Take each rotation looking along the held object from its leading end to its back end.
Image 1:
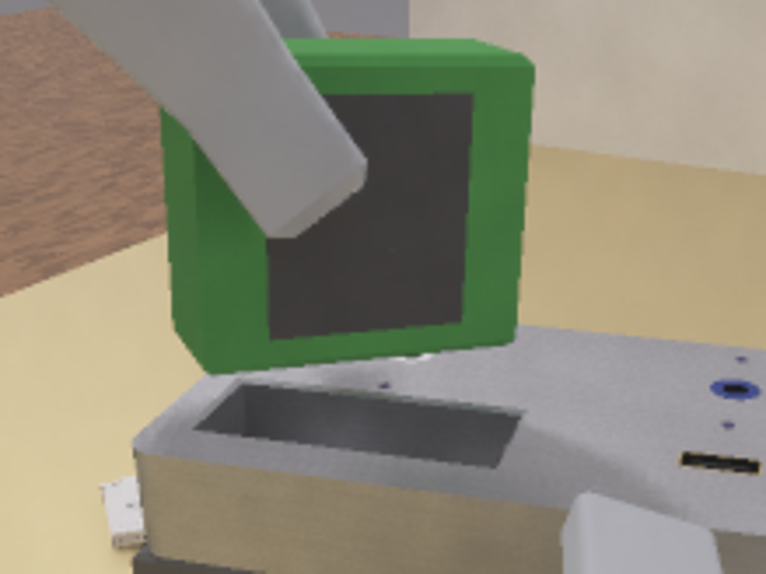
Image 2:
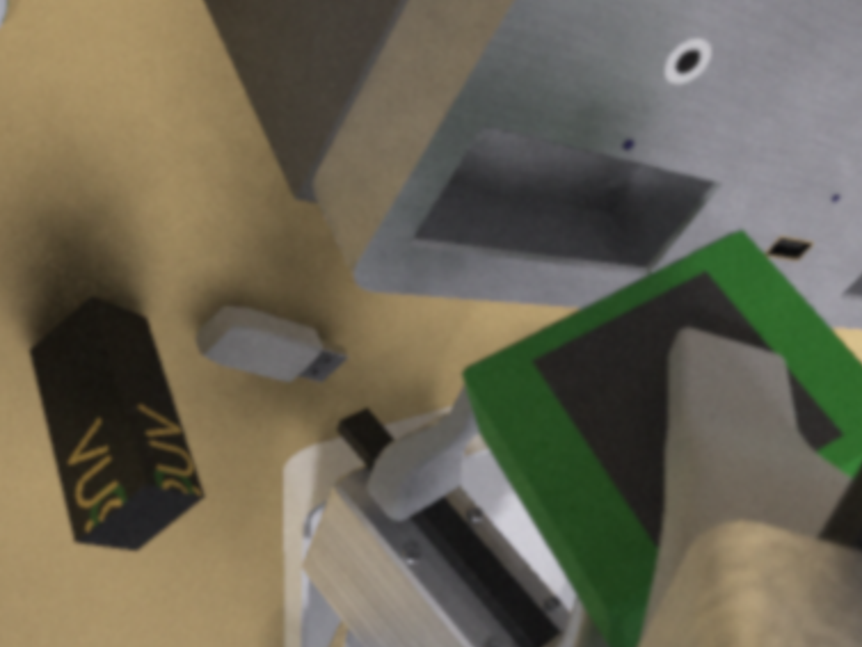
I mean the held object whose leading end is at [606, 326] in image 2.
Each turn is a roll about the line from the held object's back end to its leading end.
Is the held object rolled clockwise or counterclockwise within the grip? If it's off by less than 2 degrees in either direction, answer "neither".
clockwise

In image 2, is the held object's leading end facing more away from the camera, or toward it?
away
